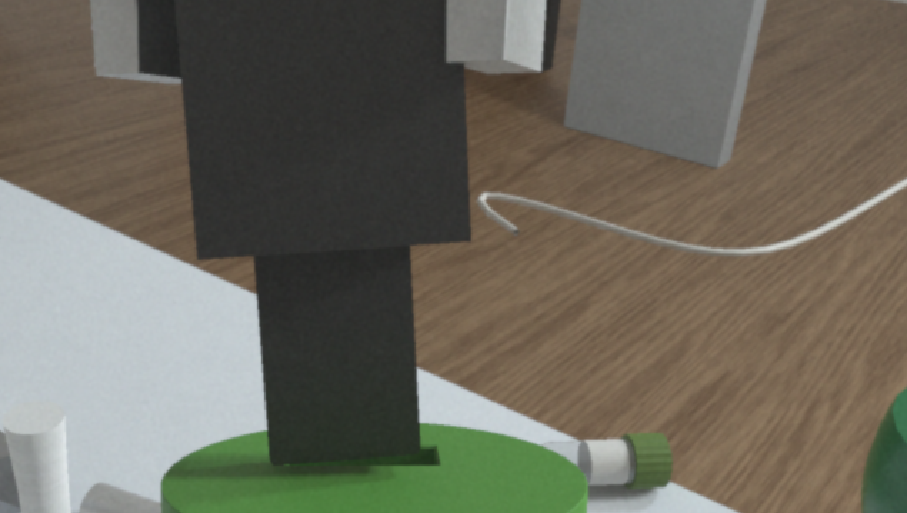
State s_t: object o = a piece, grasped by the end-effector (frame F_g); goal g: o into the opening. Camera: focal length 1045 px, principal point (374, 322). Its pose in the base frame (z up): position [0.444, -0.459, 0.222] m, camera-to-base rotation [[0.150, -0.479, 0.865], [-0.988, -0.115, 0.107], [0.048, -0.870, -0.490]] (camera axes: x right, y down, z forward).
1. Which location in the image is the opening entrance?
(361, 455)

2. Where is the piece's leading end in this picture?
(344, 451)

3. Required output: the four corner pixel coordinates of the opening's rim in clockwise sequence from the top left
(288, 445), (434, 445), (438, 465), (283, 465)

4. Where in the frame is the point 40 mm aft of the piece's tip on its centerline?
(318, 57)

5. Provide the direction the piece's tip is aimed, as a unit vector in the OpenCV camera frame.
[0.06, 0.98, 0.17]

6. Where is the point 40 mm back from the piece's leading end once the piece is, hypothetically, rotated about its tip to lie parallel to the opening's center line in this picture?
(342, 57)

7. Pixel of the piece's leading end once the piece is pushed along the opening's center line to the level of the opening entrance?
(344, 467)

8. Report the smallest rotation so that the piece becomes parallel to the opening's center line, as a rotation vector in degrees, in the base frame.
[3, 1, -1]

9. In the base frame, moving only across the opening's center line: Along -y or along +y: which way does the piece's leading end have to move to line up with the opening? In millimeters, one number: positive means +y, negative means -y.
-1.1

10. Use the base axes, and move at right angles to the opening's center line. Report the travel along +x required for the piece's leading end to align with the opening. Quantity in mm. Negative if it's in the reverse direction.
4.7

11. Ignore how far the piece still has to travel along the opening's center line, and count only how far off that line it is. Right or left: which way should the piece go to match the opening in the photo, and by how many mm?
Right, 1.8 mm

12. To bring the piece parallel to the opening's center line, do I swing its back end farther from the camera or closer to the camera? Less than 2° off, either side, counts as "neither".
neither

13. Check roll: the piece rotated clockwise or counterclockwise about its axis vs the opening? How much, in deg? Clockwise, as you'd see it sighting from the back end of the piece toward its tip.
counterclockwise, 5°

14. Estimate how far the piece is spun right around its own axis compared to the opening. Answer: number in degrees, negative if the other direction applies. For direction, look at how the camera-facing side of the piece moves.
5

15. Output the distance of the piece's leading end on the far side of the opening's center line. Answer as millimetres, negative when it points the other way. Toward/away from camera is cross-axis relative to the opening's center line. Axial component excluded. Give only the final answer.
-4.7

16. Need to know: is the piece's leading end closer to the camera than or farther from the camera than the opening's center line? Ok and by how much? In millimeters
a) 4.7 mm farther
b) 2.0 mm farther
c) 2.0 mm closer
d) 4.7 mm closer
d

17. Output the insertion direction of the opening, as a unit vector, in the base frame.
[-0.34, -0.10, -0.94]
